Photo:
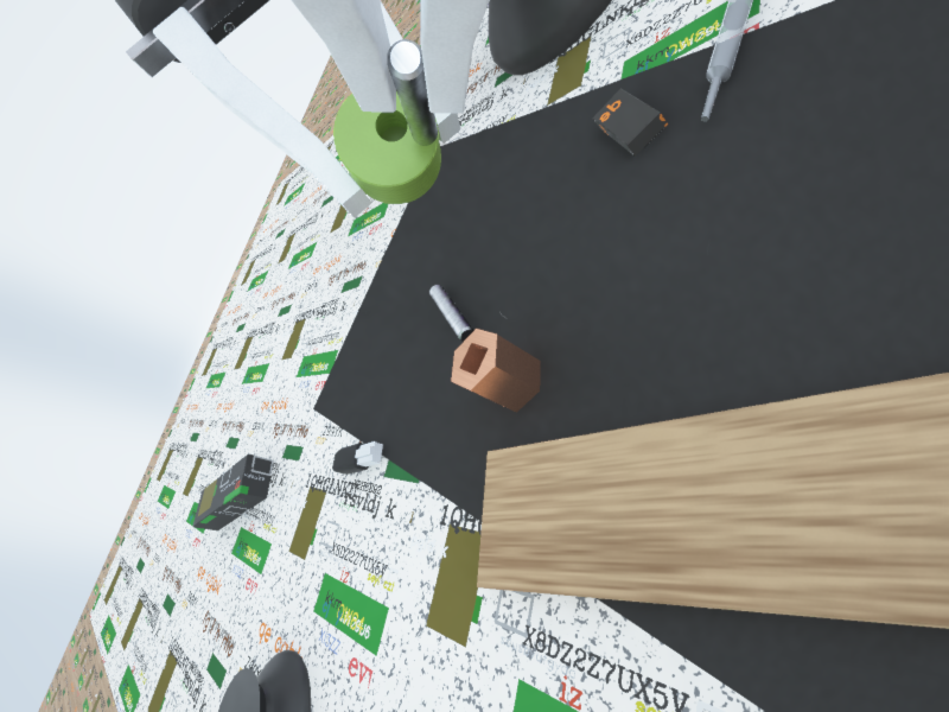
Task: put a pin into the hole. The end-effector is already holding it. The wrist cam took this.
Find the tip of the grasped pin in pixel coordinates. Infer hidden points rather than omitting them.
(424, 133)
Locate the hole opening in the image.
(391, 125)
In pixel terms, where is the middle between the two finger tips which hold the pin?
(412, 89)
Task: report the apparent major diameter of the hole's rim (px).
33 px
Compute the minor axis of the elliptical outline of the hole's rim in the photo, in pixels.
32 px
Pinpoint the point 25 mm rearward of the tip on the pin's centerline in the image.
(418, 106)
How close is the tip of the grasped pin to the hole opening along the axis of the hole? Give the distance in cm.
0.33 cm
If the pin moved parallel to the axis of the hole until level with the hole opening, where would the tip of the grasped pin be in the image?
(425, 137)
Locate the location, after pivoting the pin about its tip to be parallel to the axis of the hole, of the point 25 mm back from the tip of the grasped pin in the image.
(418, 97)
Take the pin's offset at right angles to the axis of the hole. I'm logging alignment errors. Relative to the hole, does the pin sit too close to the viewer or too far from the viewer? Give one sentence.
It sits too close to the viewer.
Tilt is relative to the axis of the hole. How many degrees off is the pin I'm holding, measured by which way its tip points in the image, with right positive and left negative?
2°
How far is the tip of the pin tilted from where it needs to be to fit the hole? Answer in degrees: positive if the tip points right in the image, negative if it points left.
+2°
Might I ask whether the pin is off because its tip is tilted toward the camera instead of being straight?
No
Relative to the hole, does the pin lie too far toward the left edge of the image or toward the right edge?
It lies too far toward the right edge.
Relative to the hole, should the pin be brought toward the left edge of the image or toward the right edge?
It should be brought toward the left edge.
